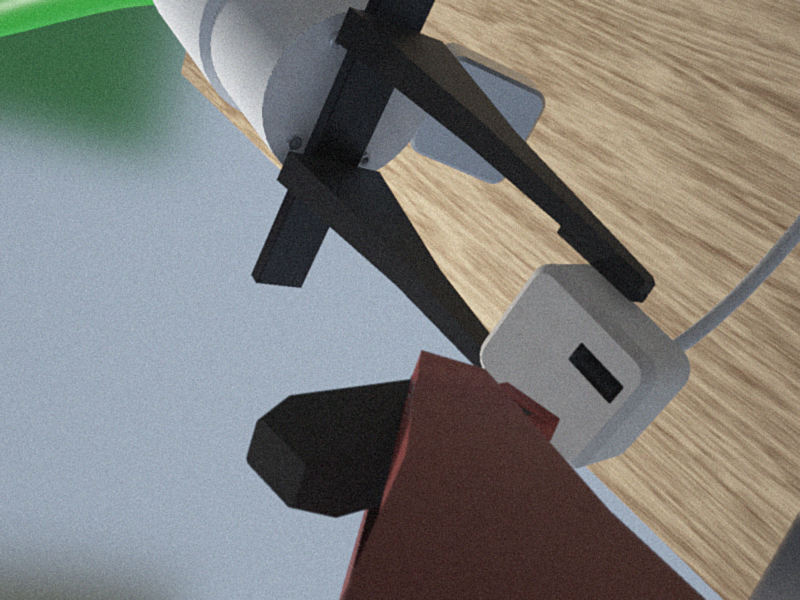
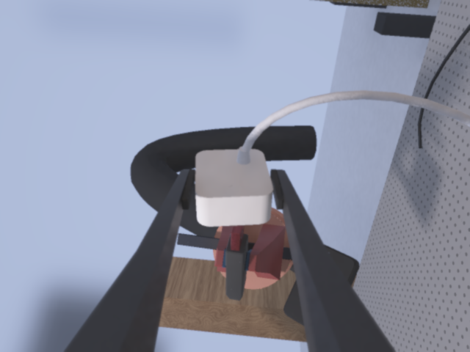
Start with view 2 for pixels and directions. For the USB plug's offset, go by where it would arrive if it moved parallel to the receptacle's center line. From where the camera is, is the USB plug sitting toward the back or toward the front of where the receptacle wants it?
back
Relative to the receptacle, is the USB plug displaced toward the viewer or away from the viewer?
Away from the viewer
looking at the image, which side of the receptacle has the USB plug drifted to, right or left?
left
